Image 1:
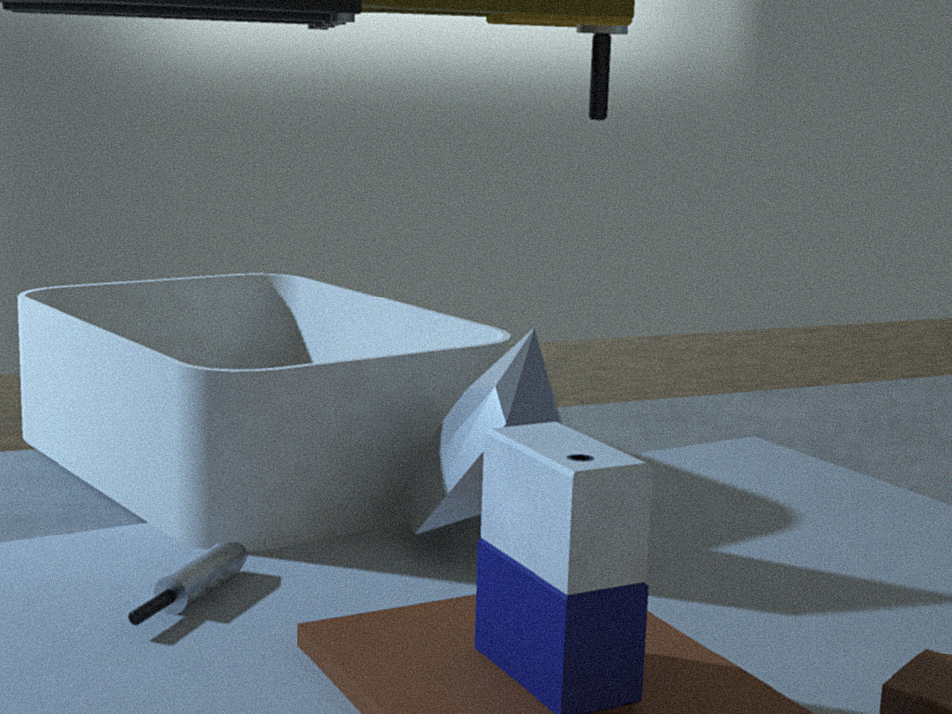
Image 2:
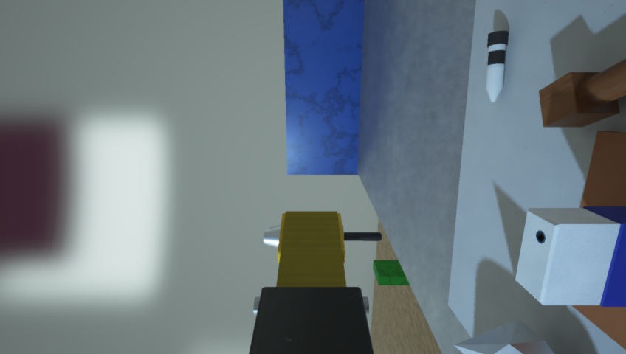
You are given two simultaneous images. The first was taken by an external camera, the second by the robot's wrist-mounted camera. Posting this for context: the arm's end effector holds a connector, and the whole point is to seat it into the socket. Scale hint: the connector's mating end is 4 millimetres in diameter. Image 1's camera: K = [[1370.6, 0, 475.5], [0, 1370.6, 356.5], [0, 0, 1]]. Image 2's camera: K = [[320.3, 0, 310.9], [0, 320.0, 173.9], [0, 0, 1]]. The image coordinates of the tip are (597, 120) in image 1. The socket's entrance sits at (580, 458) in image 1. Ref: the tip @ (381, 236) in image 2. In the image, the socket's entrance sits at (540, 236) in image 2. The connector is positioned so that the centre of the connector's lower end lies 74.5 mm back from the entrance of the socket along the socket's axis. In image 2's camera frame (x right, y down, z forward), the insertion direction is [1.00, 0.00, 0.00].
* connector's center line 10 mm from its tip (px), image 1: (600, 72)
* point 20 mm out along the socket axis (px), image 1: (584, 370)
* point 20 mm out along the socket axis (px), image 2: (497, 236)
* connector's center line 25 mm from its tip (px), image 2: (327, 236)
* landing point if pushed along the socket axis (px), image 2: (540, 236)
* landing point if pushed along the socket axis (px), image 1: (581, 458)

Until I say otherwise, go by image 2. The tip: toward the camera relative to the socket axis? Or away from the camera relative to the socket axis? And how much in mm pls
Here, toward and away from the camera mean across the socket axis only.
0 mm

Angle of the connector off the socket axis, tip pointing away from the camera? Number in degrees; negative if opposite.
0

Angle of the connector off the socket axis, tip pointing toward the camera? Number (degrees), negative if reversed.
0
